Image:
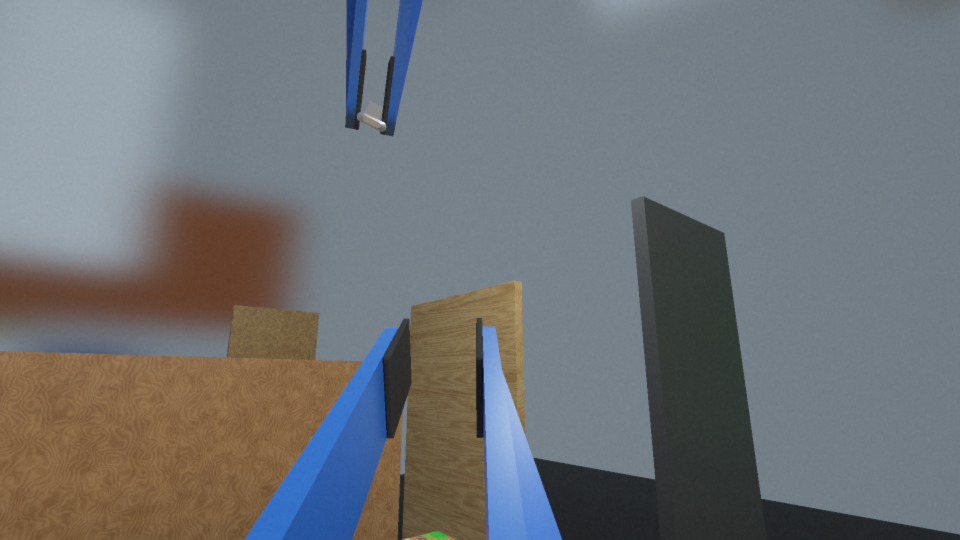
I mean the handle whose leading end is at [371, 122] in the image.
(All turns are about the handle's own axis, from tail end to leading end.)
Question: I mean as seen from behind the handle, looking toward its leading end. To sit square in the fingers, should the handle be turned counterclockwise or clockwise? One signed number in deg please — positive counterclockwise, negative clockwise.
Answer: -15
